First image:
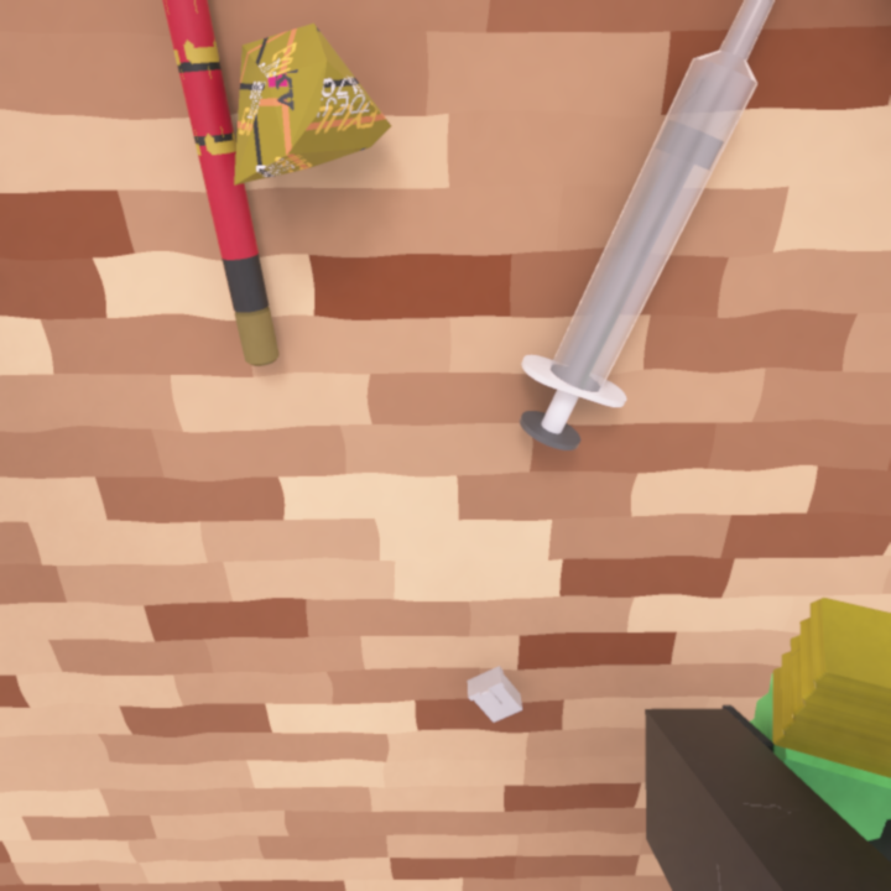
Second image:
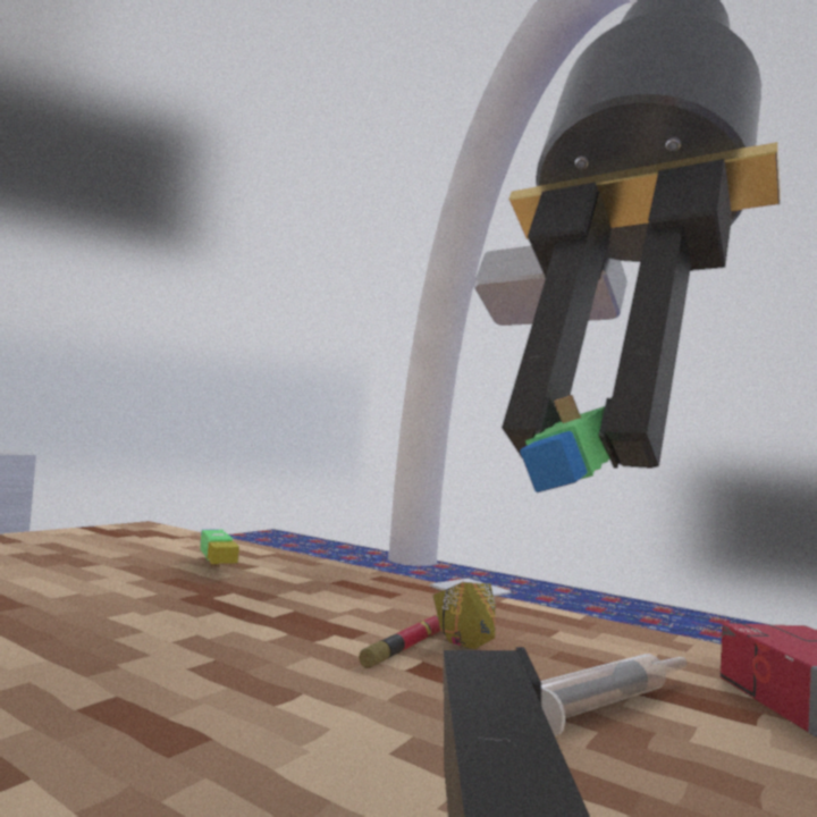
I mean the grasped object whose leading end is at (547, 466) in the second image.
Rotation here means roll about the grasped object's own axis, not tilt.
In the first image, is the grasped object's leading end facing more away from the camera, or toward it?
Away

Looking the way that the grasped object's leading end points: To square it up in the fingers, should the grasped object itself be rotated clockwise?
No

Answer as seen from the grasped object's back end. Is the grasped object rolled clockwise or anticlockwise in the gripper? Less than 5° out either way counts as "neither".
Clockwise

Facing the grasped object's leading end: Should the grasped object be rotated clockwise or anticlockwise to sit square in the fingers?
Clockwise
